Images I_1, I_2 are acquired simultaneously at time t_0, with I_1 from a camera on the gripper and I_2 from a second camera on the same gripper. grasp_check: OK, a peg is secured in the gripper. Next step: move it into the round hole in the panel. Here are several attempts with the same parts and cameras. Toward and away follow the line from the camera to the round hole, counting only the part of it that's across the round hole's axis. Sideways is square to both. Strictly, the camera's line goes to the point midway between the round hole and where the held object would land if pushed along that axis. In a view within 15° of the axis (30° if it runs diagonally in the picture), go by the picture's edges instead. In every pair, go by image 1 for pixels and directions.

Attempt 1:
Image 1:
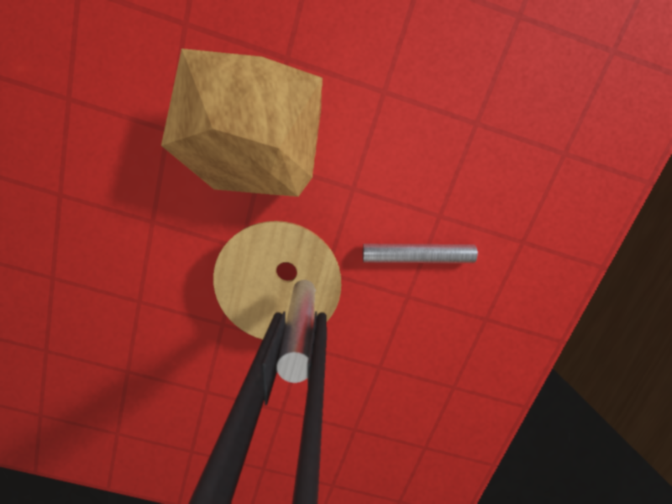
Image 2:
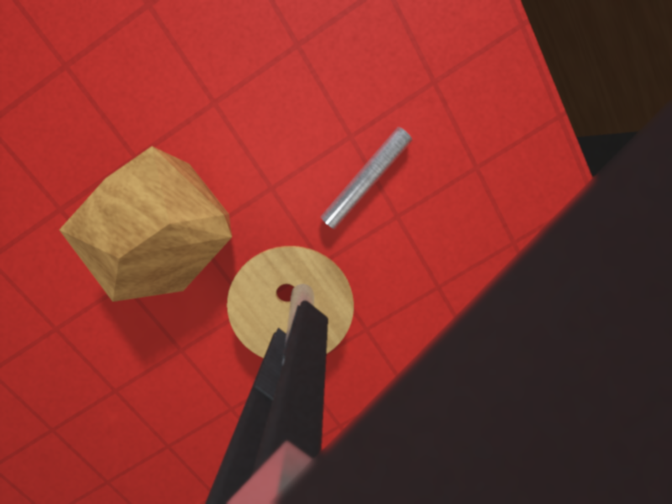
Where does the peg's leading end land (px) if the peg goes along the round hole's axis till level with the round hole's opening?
[306, 277]

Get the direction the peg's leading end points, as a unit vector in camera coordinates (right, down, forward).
[-0.04, -0.28, 0.96]

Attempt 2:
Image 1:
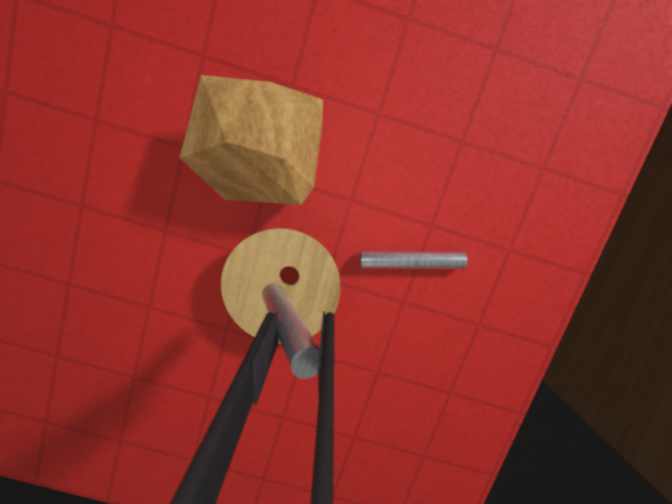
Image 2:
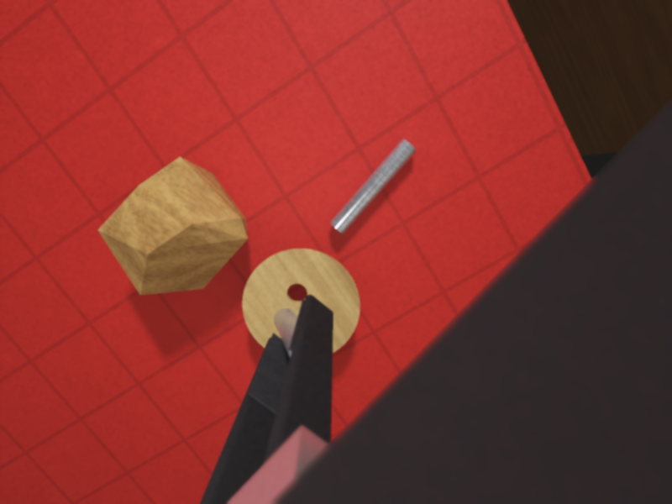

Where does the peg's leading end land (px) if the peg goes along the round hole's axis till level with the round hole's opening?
[282, 276]

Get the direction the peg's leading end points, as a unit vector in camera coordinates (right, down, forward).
[-0.34, -0.24, 0.91]

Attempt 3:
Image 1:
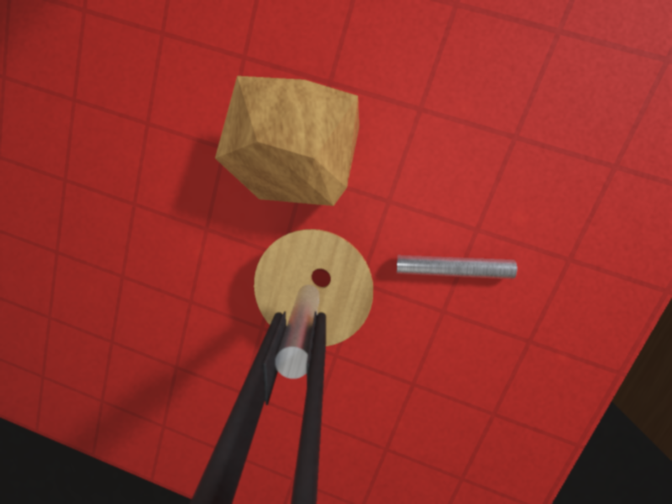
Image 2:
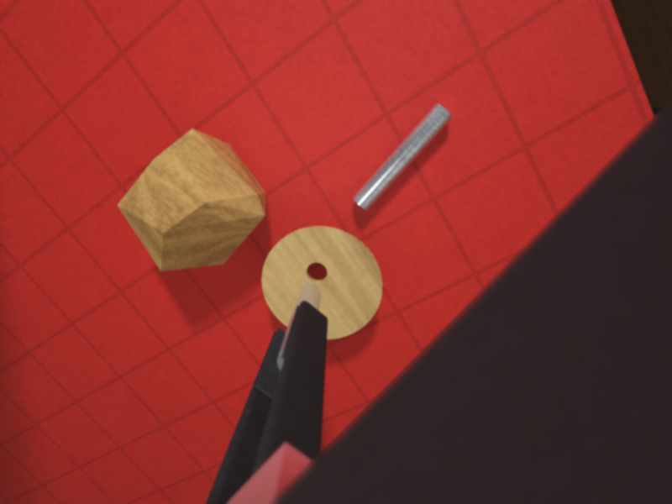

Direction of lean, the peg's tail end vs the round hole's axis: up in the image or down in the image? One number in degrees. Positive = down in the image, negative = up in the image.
1

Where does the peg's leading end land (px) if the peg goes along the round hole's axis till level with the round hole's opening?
[319, 281]

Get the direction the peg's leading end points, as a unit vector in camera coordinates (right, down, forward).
[0.00, -0.21, 0.98]

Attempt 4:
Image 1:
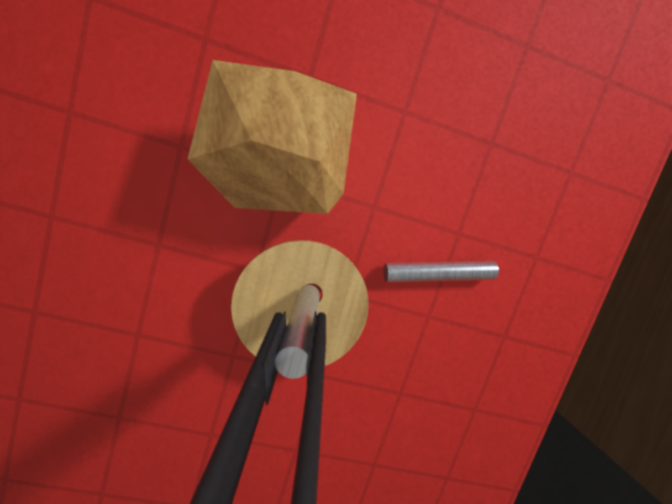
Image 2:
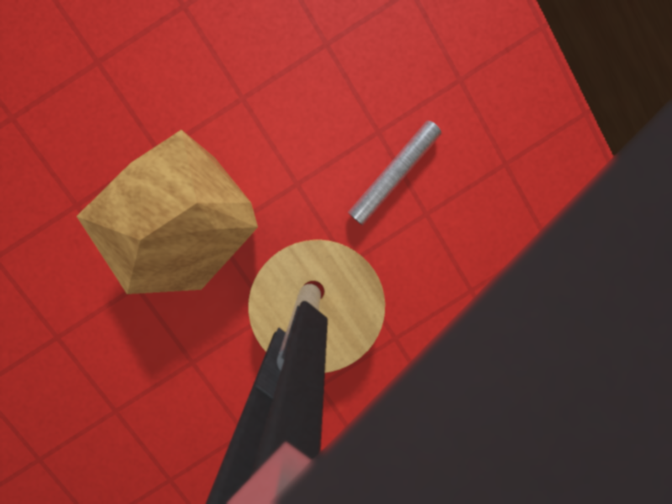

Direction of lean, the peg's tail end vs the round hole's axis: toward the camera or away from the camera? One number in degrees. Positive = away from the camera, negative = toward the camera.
0

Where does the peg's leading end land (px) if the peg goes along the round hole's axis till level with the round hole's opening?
[308, 292]

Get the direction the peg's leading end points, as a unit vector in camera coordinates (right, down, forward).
[0.00, -0.21, 0.98]

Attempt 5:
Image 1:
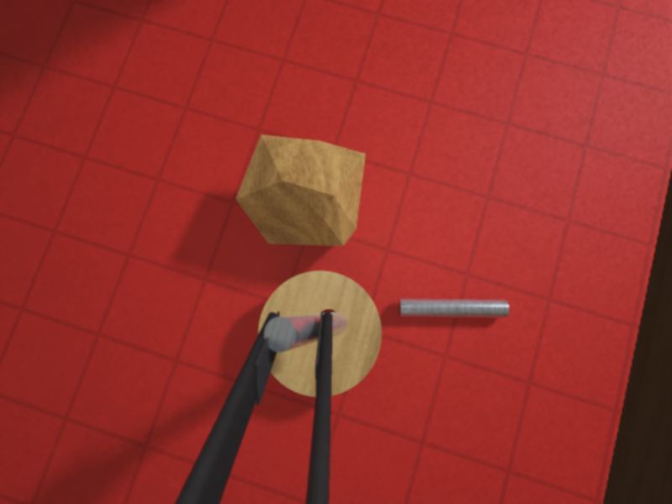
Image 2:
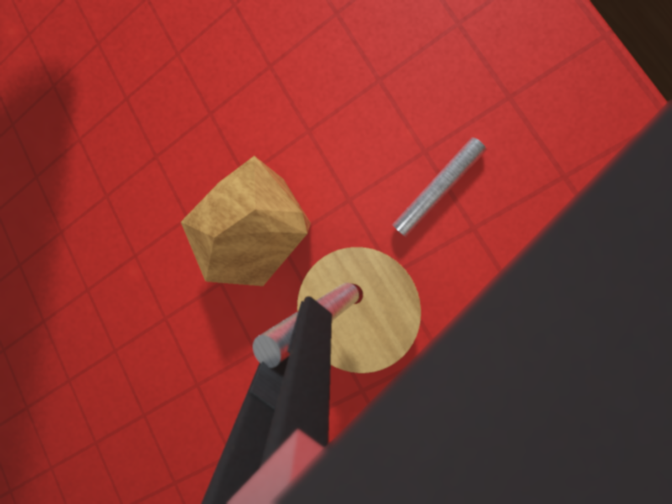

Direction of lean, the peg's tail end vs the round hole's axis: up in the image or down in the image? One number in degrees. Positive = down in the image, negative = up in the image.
-1

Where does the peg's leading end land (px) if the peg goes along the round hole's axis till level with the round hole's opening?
[337, 319]

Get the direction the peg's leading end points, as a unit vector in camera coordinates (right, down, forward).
[0.28, 0.14, 0.95]
